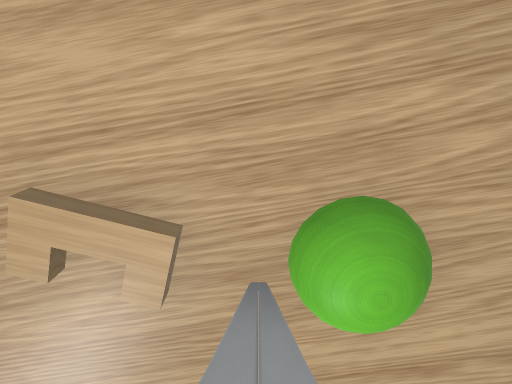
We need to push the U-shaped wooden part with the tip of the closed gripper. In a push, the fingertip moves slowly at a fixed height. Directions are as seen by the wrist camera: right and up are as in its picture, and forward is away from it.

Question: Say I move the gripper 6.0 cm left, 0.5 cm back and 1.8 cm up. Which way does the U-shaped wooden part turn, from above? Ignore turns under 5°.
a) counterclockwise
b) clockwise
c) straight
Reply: c

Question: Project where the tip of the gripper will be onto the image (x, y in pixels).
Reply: [136, 251]

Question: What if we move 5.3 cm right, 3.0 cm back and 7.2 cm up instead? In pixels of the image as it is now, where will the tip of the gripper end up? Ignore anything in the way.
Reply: [386, 132]

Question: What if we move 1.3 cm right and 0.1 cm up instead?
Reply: [284, 283]

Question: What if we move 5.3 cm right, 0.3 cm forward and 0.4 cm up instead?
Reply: [361, 275]
